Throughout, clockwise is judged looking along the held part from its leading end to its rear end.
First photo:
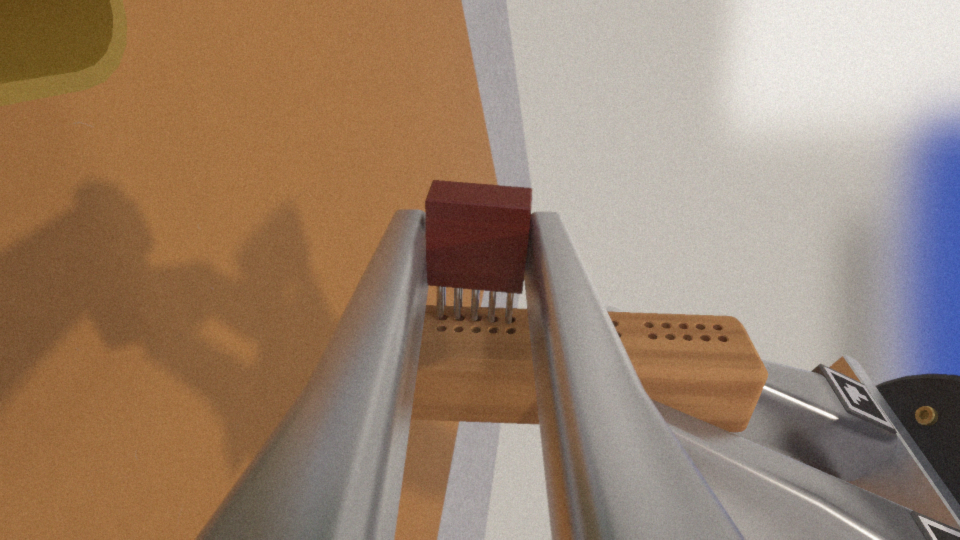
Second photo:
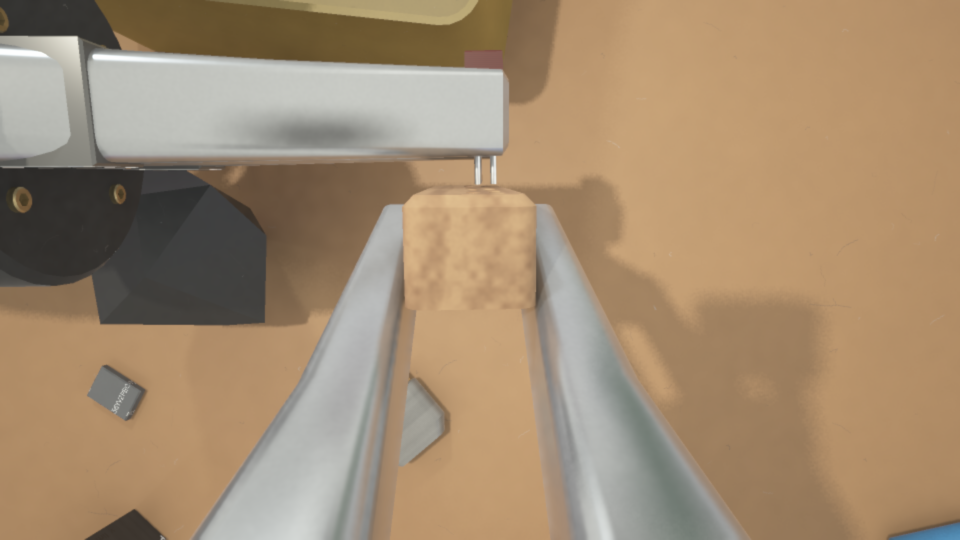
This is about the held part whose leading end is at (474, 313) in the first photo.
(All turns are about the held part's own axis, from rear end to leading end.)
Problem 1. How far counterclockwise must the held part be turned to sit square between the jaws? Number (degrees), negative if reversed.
-5.4
